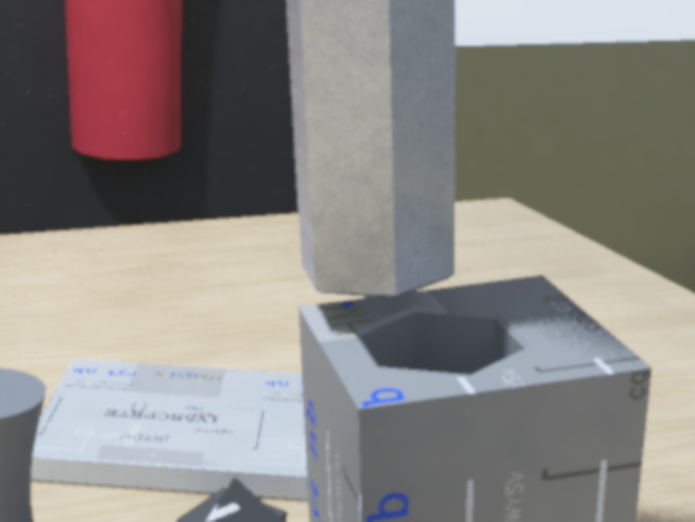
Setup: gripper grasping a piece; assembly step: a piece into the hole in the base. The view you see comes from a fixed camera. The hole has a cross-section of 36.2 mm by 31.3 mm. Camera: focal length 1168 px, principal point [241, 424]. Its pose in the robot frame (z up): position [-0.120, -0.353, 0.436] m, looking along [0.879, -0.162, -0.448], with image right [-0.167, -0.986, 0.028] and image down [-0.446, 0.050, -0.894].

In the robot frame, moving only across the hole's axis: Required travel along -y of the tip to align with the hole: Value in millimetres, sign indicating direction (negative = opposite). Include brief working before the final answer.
Move right ≈ 13.6 mm, along [-0.29, -0.95, 0.09]
Move to the far side ≈ -16.0 mm, along [0.96, -0.29, 0.03]
y: 13.6 × -0.95 + -16.0 × -0.29 = -8.3 mm
Answer: +8.3
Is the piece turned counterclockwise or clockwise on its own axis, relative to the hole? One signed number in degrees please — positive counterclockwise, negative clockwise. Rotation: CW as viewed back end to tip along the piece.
-3
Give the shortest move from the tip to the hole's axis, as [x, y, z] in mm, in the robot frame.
[-19.3, -8.4, 0.8]
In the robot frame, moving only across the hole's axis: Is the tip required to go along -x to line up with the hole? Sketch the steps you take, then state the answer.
Move right ≈ 13.6 mm, along [-0.29, -0.95, 0.09]
Move to the far side ≈ -16.0 mm, along [0.96, -0.29, 0.03]
x: 13.6 × -0.29 + -16.0 × 0.96 = -19.3 mm
Answer: Yes
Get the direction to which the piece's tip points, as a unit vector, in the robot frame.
[-0.03, -0.10, -0.99]
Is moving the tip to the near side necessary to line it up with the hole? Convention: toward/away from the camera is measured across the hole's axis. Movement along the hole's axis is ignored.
Yes
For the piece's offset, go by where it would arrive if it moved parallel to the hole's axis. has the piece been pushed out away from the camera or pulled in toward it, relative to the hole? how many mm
pushed out away from the camera, 16.0 mm
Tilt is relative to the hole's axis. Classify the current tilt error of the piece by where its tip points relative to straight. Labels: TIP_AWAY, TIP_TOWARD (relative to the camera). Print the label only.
TIP_TOWARD
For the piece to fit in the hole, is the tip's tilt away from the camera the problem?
No
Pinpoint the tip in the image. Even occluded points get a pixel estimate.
[376, 274]
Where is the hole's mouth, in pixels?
[439, 338]
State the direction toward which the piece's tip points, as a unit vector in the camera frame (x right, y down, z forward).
[0.08, 0.90, 0.43]
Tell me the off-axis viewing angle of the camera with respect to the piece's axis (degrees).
71°
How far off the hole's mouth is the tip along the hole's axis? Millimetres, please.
8.7 mm
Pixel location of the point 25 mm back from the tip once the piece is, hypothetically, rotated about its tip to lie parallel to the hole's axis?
[374, 164]
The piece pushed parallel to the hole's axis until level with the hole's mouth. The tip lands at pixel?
[377, 310]
